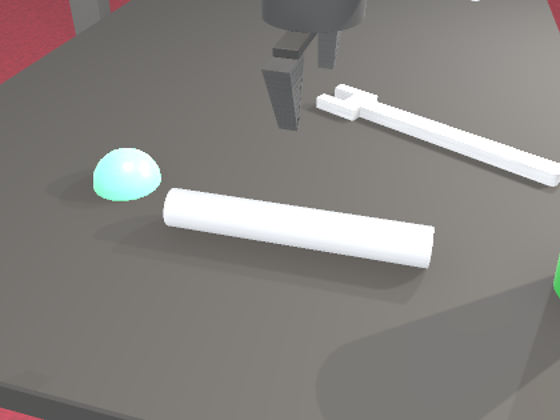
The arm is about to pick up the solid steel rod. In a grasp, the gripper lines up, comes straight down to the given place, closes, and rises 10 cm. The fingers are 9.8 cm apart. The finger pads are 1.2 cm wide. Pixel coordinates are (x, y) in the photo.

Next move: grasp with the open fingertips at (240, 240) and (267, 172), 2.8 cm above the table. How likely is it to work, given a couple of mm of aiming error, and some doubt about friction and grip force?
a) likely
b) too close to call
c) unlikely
c
